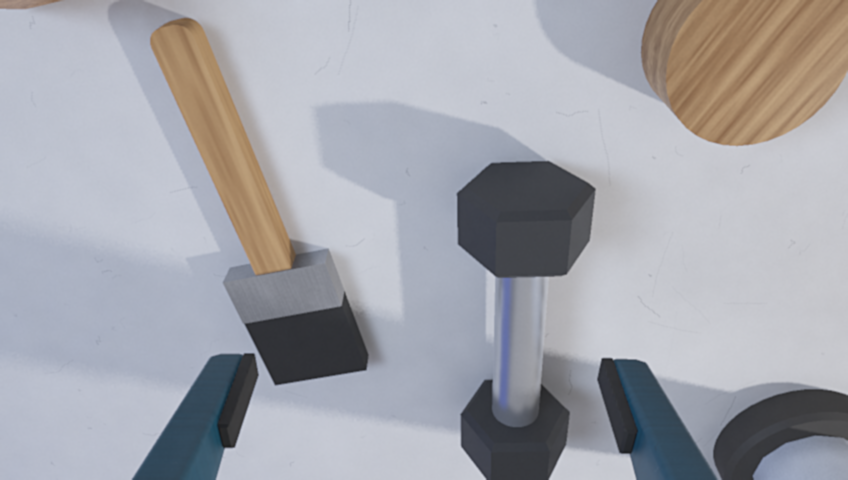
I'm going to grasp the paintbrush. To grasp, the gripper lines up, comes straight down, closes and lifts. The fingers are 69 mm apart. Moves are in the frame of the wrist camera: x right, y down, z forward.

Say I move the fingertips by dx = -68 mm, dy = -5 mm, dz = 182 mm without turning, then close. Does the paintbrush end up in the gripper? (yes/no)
yes

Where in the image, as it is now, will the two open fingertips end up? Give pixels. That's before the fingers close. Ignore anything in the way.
(216, 281) and (357, 282)

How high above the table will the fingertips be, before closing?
8 mm

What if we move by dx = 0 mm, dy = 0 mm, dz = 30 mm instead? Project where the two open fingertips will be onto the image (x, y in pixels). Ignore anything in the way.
(289, 339) and (565, 343)

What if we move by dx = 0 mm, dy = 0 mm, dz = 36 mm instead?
(293, 336) and (560, 339)

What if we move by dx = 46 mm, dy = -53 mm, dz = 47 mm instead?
(467, 139) and (717, 141)

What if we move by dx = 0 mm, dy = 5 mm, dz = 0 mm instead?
(257, 386) and (598, 390)
